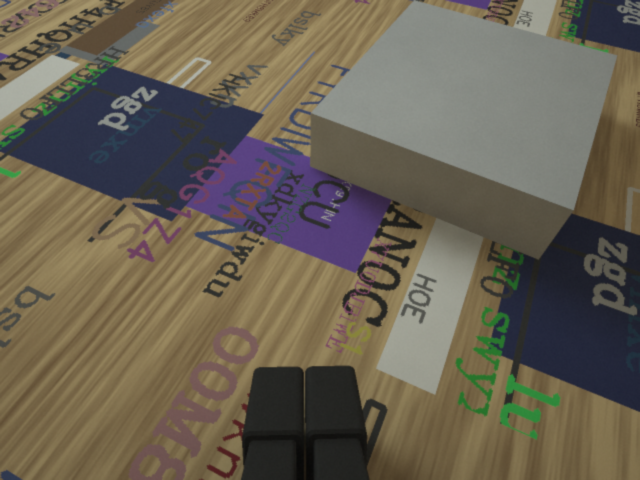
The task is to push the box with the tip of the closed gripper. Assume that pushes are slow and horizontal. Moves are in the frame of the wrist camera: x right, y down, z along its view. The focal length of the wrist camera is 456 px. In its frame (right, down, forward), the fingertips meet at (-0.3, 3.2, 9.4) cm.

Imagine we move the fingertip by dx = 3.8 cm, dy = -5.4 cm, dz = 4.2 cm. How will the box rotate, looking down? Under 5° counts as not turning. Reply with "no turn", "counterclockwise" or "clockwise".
no turn
